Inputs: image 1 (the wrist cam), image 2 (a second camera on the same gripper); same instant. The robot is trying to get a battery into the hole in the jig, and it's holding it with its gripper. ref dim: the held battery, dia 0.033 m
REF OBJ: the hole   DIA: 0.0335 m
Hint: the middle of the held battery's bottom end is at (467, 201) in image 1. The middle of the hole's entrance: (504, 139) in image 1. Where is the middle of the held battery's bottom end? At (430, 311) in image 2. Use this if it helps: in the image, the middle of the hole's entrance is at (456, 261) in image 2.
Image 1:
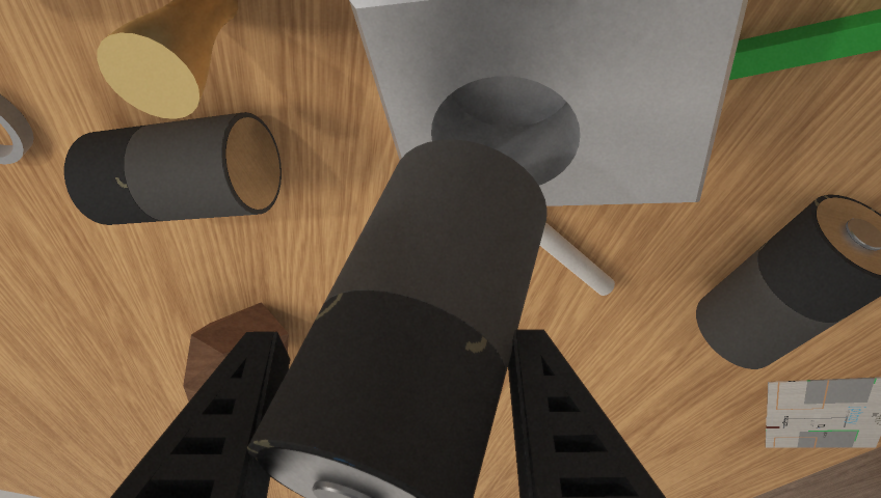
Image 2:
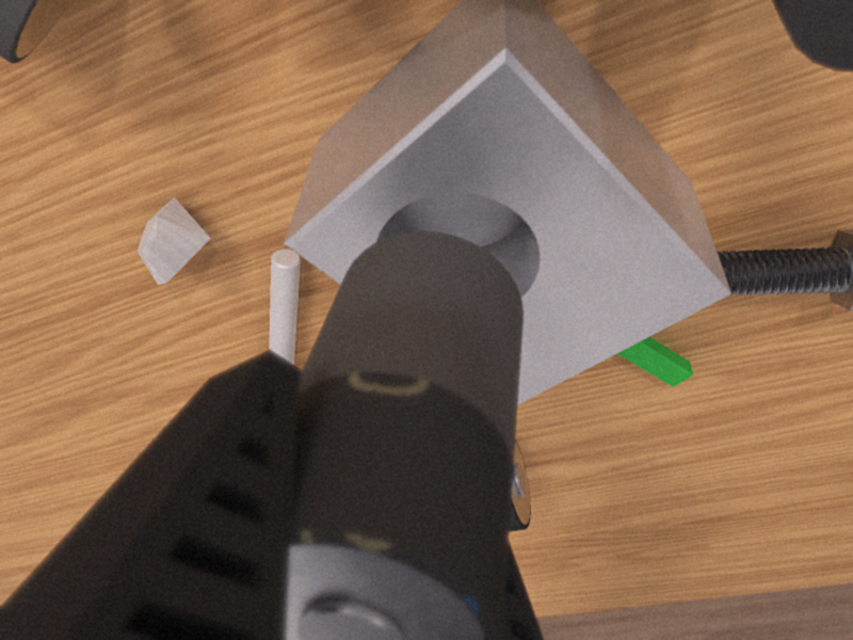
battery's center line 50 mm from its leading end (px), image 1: (380, 425)
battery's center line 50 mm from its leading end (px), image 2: (371, 546)
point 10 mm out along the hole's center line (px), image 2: (454, 295)
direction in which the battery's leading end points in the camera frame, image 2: [0.16, -0.59, 0.79]
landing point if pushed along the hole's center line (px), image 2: (436, 242)
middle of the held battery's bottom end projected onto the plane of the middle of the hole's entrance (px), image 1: (476, 139)
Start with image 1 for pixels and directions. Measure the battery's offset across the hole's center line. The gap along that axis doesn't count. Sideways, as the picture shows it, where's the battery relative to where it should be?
Too far left
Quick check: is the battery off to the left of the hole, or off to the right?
It's off to the left.
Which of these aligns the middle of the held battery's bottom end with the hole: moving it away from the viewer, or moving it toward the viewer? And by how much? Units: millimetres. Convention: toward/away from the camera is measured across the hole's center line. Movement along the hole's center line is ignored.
toward, 1 mm
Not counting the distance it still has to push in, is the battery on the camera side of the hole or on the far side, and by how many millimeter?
On the far side, 1 mm.
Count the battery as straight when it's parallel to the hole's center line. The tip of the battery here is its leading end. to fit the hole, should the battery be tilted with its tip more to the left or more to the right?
left
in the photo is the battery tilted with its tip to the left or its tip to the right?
right
